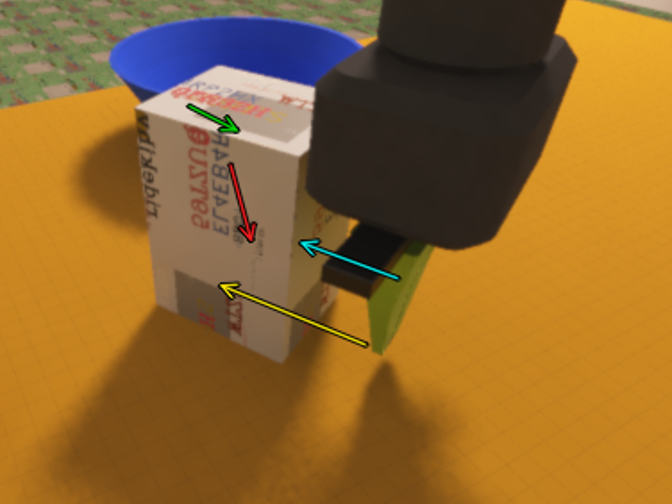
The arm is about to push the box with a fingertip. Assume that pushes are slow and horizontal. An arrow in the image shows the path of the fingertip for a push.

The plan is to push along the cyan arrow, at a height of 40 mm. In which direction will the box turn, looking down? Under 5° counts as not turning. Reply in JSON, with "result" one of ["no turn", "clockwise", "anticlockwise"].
{"result": "no turn"}
